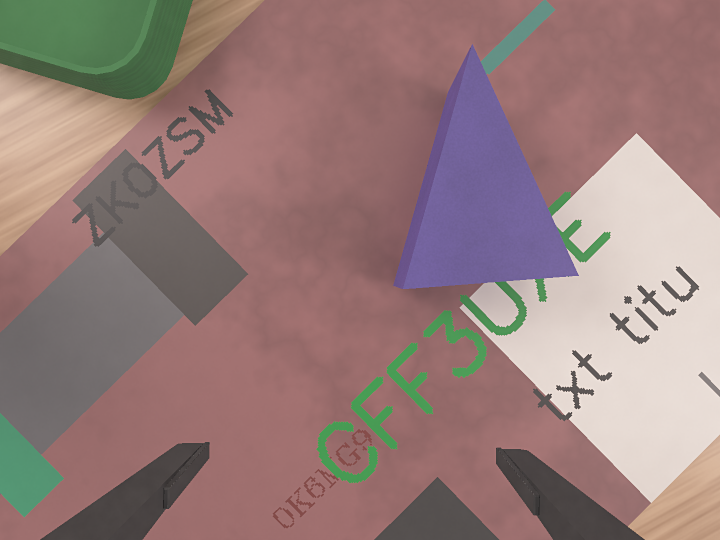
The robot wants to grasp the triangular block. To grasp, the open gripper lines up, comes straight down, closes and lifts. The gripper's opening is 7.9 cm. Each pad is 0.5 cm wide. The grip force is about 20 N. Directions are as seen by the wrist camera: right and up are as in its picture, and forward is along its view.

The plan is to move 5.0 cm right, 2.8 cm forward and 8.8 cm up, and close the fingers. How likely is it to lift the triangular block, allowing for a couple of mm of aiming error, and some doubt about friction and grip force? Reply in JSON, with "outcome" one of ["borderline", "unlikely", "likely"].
{"outcome": "borderline"}

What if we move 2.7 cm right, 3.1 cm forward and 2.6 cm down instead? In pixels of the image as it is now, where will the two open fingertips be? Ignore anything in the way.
[318, 484] and [540, 488]

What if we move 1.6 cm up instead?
[210, 391] and [495, 396]

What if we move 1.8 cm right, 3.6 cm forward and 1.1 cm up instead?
[296, 374] and [509, 378]

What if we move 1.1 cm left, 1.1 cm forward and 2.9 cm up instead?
[186, 337] and [445, 343]
